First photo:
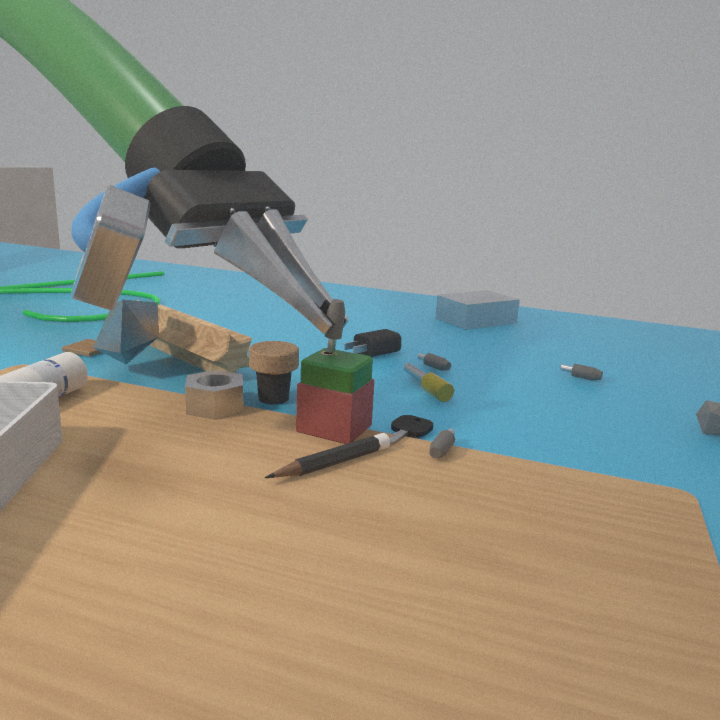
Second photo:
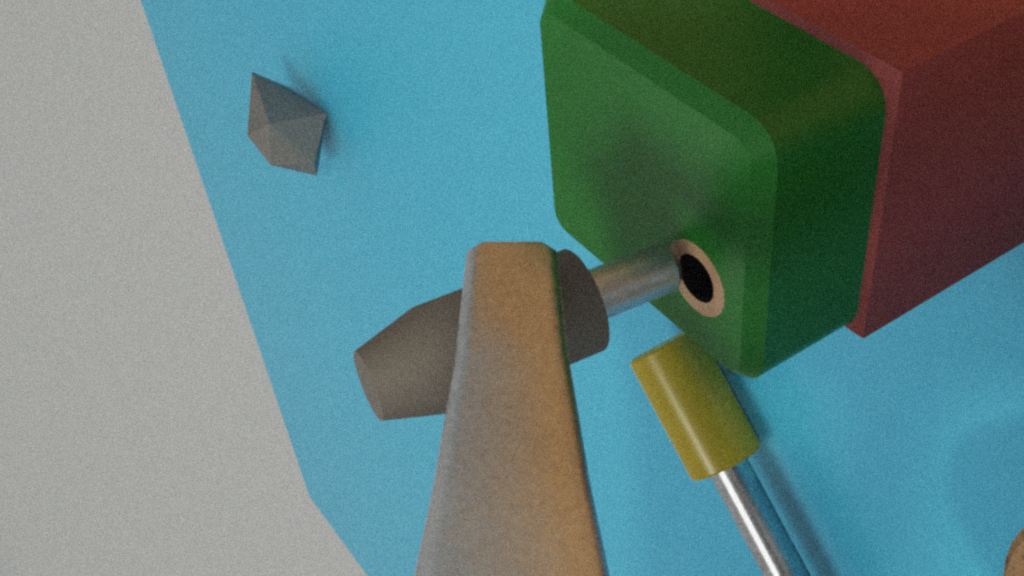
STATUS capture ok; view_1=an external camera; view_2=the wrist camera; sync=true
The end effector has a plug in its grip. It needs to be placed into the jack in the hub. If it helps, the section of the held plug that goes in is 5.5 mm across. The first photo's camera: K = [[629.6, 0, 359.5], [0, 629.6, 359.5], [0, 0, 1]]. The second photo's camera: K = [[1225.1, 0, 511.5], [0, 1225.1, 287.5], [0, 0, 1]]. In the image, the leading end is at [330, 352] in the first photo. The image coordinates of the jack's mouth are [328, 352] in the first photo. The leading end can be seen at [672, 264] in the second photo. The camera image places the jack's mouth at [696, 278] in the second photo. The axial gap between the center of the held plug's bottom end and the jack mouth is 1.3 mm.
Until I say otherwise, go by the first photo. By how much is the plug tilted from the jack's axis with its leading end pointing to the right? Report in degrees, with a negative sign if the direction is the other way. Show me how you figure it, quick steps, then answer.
Leading end at [330, 352]
30 mm back along its center line: [337, 308]
If it were straight, that would be at [332, 307]
The difference has a component of 4.6 px to the right
At about 1.57 px/mm, that's 4.6 / 1.57 = 2.9 mm
Its back end leans asin(2.9 / 30) = 6° that way, so its leading end points to the left
=> -6
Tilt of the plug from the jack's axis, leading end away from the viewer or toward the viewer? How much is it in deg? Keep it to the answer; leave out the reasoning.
away, 4°
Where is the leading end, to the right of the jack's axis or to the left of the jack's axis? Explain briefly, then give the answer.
Leading end at [330, 352], jack at [328, 352]
Gap along the axis ≈ 1.3 mm
Pushed straight in, it lands at [330, 354]
Its miss has a component of 2.6 px to the right
Scale that way ≈ 1.53 px/mm
Offset = 2.6 / 1.53 = 1.7 mm
=> right
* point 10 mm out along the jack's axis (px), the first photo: [328, 338]
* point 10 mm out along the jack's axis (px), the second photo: [621, 318]
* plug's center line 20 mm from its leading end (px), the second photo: [505, 331]
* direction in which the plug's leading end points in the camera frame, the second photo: [0.89, -0.35, 0.29]
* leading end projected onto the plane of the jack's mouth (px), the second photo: [681, 259]
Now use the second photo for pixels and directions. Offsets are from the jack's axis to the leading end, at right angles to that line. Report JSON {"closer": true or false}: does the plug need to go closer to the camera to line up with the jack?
{"closer": true}
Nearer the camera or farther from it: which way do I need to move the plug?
Nearer the camera.
